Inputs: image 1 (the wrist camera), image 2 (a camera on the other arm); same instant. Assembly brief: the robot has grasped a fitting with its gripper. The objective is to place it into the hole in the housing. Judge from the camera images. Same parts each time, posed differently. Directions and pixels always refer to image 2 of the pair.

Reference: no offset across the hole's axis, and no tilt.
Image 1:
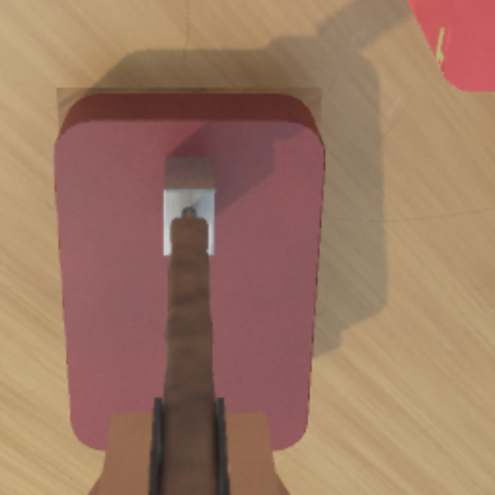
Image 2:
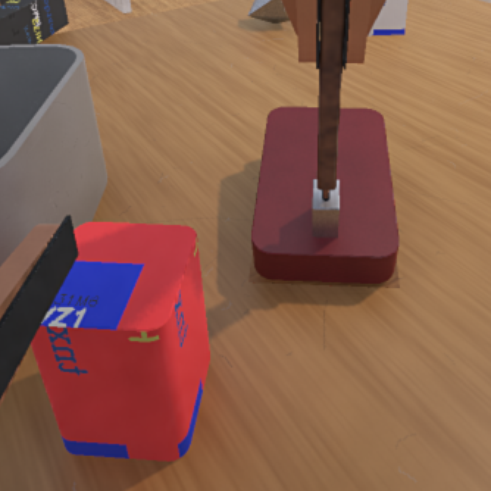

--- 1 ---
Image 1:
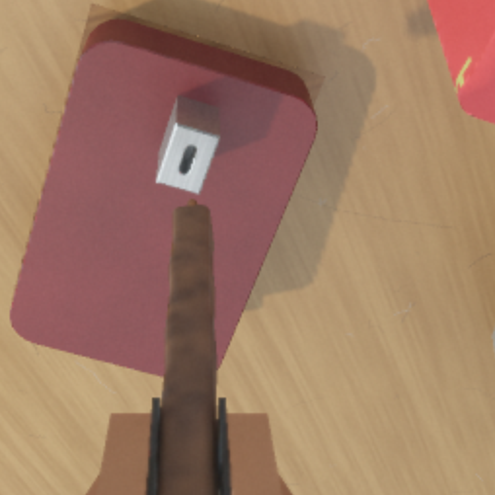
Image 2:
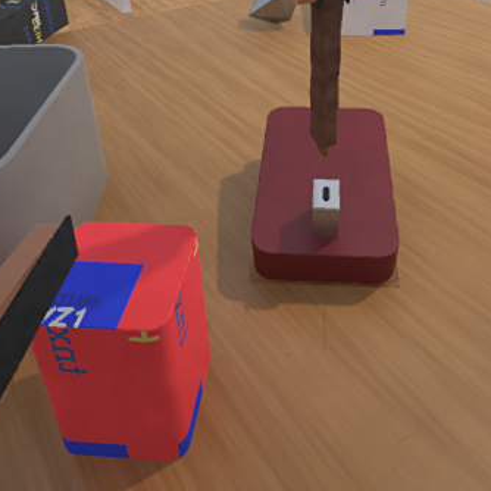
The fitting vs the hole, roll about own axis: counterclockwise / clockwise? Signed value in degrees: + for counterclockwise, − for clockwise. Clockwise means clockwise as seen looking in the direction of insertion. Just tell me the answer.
24.3
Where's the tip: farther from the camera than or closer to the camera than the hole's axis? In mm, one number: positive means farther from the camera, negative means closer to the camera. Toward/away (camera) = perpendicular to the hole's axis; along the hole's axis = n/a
1

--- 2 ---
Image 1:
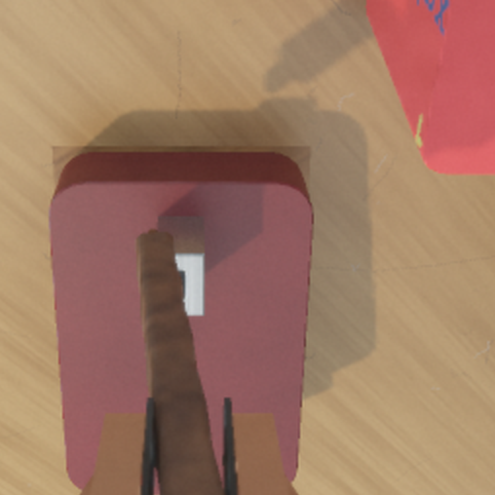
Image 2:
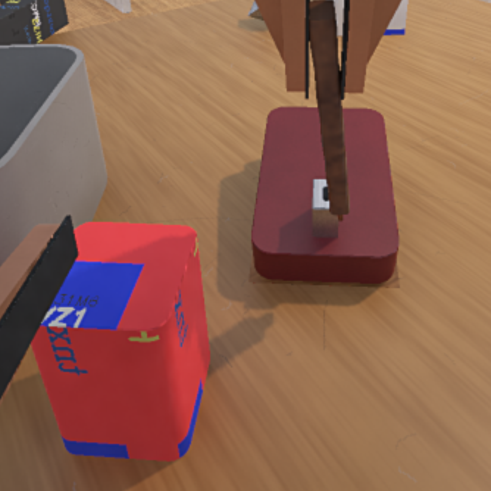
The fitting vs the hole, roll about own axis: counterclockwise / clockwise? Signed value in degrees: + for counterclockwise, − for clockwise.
0.0
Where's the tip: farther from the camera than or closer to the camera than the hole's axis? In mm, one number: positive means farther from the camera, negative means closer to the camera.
-9
